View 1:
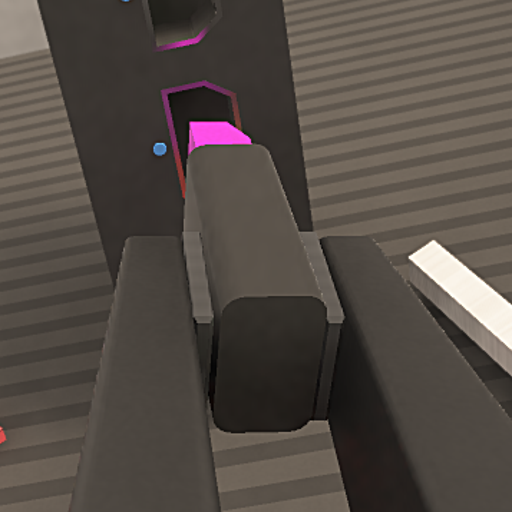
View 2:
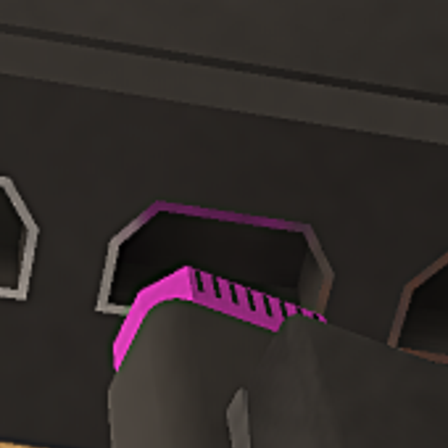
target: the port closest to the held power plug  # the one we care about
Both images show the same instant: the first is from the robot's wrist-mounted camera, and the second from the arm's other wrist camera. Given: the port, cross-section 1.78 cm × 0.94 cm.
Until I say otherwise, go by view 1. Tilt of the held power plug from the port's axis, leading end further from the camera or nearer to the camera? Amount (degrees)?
Nearer, 1°
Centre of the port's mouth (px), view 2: (219, 270)
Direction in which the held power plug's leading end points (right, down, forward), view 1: [-0.03, -0.53, 0.85]
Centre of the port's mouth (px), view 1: (207, 138)
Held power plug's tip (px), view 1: (216, 173)
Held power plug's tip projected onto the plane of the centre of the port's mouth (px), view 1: (207, 138)

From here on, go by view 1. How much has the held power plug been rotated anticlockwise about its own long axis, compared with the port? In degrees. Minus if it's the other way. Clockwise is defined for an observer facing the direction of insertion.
-13

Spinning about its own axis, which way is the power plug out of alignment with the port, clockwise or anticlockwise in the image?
It's out clockwise.
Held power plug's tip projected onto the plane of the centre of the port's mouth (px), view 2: (220, 270)
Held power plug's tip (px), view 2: (232, 334)
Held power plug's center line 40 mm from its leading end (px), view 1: (263, 350)
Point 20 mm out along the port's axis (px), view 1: (224, 202)
